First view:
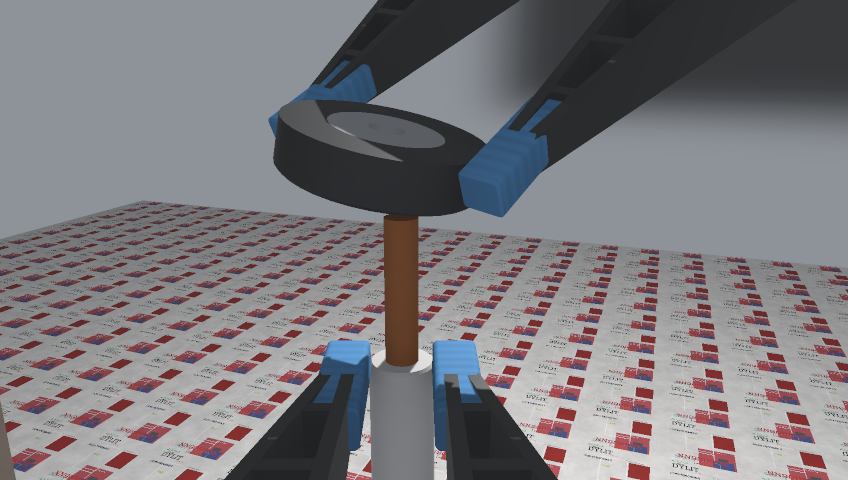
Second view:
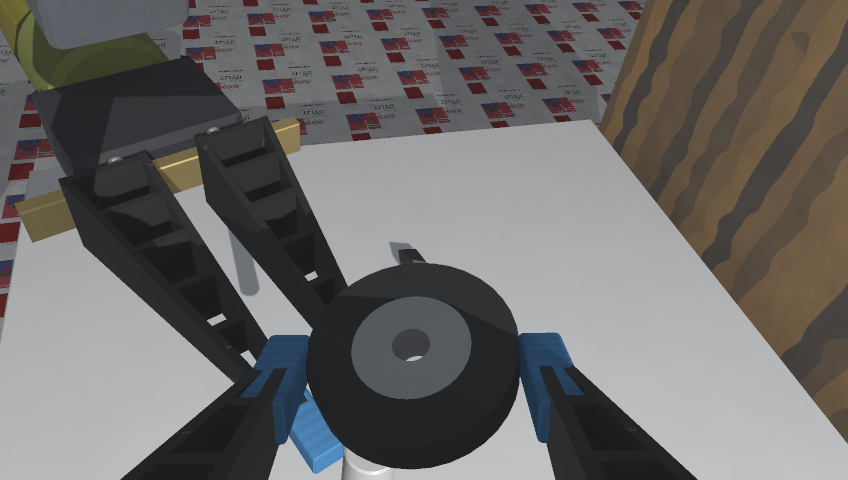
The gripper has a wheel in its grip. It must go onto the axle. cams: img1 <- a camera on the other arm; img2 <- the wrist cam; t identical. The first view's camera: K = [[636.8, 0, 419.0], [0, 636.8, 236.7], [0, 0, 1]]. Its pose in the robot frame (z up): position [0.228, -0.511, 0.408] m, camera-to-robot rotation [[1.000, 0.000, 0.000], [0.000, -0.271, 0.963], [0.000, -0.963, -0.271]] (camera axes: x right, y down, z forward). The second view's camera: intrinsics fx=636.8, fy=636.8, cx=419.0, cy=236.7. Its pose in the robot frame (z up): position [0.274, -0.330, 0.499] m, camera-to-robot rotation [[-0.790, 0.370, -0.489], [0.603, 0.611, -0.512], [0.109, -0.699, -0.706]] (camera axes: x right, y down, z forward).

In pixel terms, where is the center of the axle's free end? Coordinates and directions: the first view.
(400, 217)
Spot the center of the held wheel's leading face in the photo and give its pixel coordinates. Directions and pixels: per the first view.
(377, 176)
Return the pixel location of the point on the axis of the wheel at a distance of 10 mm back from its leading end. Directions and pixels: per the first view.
(386, 129)
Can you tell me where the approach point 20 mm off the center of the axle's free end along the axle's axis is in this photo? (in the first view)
(400, 116)
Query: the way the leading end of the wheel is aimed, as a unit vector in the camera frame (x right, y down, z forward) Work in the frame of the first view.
[-0.20, 0.90, 0.38]
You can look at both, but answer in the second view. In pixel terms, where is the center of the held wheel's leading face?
(417, 371)
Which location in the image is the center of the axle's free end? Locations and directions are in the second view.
(381, 382)
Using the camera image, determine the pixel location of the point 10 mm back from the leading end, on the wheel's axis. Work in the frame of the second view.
(411, 345)
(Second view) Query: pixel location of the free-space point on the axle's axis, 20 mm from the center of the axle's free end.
(389, 329)
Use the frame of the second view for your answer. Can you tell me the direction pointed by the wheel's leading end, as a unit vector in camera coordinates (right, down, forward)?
[0.12, 0.68, 0.72]
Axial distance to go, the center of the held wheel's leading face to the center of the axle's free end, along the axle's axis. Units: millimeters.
7.4 mm
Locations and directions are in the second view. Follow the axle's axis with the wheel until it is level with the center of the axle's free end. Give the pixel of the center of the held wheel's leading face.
(413, 389)
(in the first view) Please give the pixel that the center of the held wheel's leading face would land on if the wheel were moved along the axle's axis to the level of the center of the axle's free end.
(378, 211)
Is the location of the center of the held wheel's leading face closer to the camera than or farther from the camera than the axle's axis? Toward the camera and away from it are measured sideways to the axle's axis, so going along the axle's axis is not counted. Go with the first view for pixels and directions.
Farther
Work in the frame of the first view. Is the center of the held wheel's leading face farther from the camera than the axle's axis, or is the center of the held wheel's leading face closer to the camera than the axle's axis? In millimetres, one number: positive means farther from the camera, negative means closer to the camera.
+5.5
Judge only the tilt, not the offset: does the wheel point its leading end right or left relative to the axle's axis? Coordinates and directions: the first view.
Left
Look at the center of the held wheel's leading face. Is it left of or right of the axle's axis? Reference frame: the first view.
Left
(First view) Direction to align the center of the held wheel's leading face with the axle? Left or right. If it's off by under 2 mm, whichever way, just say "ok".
Right
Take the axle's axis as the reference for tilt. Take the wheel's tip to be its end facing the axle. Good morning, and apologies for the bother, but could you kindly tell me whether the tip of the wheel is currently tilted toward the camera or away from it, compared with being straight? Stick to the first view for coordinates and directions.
Away
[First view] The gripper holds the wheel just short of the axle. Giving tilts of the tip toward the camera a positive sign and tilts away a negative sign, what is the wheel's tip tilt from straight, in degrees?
-9°
